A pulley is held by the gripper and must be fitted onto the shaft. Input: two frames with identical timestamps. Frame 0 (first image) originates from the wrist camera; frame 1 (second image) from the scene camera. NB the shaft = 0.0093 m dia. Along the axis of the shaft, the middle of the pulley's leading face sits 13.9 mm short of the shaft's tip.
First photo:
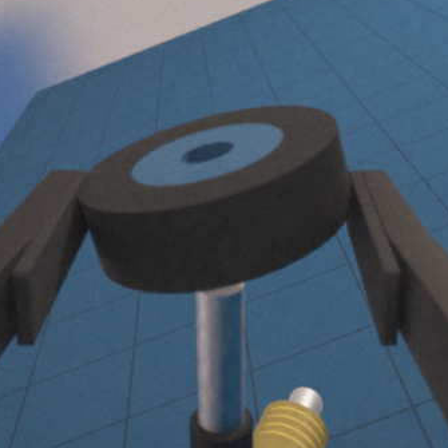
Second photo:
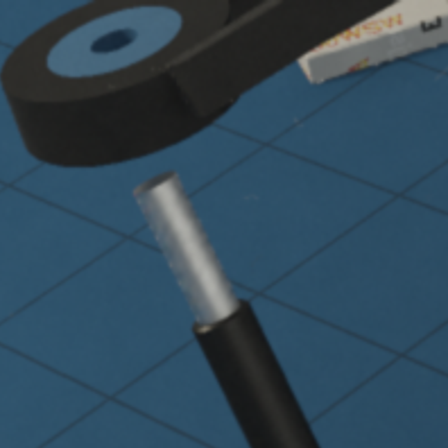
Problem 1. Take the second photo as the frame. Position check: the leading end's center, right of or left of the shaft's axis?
right
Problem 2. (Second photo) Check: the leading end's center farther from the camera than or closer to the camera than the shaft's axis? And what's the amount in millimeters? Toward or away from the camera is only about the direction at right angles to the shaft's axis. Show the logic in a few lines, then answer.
The second photo: leading end at (137, 107), shaft at (154, 182)
The first photo: leading end at (227, 227), shaft at (219, 284)
Let g be the gap along the axis, d the offset away from the second photo's camera, and s the offset to the right in the second photo
s ≈ 3.5 mm
In the second photo it looks 14.3 mm out along the axis: 0.98 g + 0.22 d = 14.3
In the first photo it looks 1.6 mm across the axis (right is positive): 0.89 d - 0.47 s = 1.6
Solving: g = 13.8 mm, d = 3.6 mm
Answer: farther, 3.6 mm
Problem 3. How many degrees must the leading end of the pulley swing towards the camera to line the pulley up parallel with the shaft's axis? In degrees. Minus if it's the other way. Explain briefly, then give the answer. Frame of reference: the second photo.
If it were straight, the pulley would be seen about 79° from end-on
It's seen about 67° from end-on
Its tail end leans 79 - 67 = 12° closer to the camera, so its leading end points farther from the camera
Answer: +12
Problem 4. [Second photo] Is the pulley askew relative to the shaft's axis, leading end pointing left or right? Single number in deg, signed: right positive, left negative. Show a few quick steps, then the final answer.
Leading end at (137, 107)
10 mm back along its center line: (121, 62)
If it were straight, that would be at (115, 62)
The difference has a component of 5.6 px right
At about 5.16 px/mm, that's 5.6 / 5.16 = 1.1 mm
Its tail end leans asin(1.1 / 10) = 6° that way, so its leading end points left
Answer: -6
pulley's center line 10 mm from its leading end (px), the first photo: (213, 176)
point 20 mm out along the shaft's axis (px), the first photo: (218, 186)
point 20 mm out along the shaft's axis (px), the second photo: (109, 91)
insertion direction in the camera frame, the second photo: [0.43, 0.83, 0.35]
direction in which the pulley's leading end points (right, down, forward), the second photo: [0.29, 0.79, 0.55]
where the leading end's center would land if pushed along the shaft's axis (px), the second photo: (168, 170)
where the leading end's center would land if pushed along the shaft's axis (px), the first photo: (228, 296)
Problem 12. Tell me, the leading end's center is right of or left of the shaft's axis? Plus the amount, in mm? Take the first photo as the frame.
right, 1.6 mm
